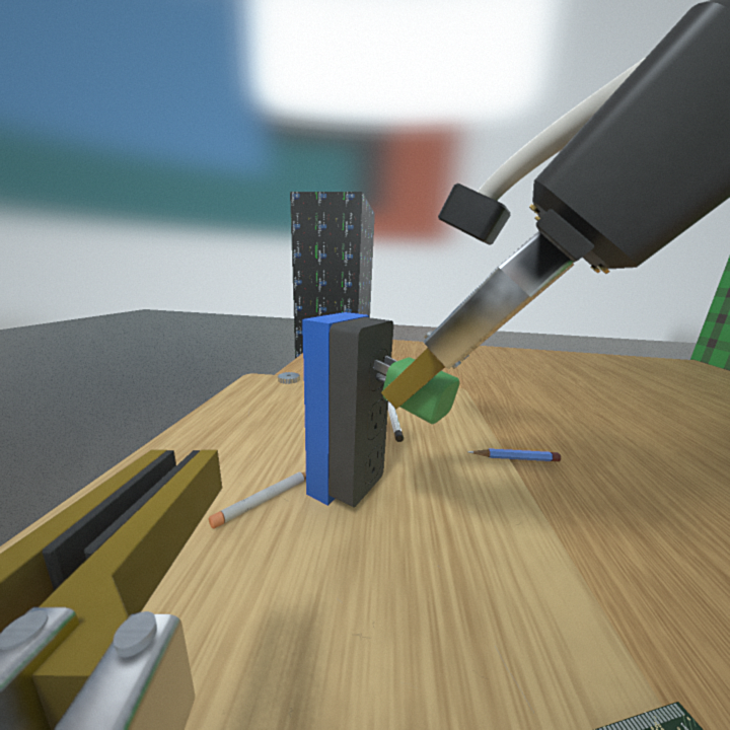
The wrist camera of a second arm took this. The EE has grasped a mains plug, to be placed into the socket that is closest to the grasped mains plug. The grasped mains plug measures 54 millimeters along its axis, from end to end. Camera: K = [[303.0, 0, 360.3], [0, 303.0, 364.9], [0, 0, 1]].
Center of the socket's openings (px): (379, 370)
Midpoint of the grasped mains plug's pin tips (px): (378, 368)
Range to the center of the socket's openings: 22.2 cm
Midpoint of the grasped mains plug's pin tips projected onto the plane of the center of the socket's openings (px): (375, 367)
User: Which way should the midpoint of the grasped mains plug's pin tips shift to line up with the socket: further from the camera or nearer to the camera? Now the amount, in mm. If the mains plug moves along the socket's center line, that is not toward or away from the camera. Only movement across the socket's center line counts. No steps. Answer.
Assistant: Further, 6.7 mm
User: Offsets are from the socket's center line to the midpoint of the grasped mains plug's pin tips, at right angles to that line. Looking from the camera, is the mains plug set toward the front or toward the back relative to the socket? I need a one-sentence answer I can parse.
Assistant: It is set toward the front.
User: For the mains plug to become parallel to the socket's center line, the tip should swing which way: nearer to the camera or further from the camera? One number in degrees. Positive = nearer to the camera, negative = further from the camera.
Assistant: +4
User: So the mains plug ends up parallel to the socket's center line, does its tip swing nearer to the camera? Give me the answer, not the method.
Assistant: Yes
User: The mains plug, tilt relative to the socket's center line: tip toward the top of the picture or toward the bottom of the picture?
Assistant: Up
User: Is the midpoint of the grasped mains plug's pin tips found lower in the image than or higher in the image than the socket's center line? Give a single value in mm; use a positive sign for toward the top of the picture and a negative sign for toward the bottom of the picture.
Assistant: +0.9
